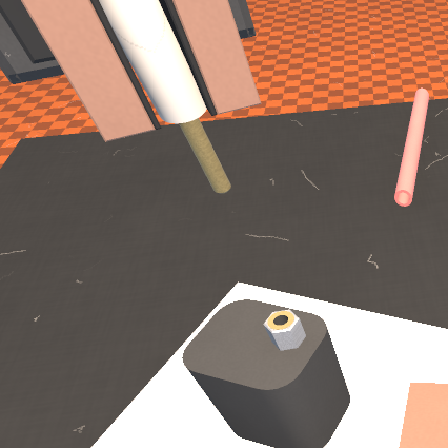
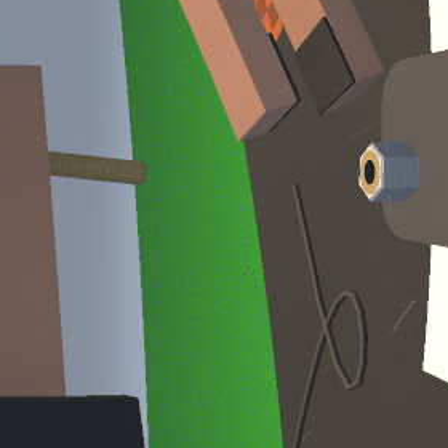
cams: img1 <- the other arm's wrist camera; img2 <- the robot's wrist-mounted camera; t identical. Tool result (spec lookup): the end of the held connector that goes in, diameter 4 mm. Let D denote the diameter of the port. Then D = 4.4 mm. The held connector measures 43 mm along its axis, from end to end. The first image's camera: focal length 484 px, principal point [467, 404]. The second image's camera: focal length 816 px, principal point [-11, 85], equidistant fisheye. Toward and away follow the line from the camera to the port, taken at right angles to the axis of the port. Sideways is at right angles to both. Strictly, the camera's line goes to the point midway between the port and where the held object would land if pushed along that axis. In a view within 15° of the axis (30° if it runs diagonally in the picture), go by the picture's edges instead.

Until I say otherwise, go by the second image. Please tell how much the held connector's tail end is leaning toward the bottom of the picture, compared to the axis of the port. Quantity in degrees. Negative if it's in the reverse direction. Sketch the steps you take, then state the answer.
Tip at [145, 173]
10 mm back along its center line: [86, 167]
If it were straight, that would be at [86, 173]
The difference has a component of 6.2 px toward the top of the picture
At about 6.04 px/mm, that's 6.2 / 6.04 = 1.0 mm
Its tail end leans asin(1.0 / 10) = 6° that way, so its tip points toward the bottom of the picture
Final answer: -6
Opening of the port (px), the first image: [280, 320]
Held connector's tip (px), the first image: [223, 189]
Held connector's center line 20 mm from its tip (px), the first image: [178, 99]
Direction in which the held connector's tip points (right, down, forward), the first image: [0.01, 0.50, 0.87]
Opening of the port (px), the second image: [369, 172]
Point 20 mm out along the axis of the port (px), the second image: [267, 173]
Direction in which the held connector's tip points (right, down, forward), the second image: [0.99, 0.12, -0.03]
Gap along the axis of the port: 41.8 mm
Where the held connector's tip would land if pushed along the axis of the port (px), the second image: [370, 171]
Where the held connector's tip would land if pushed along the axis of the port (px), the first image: [280, 320]
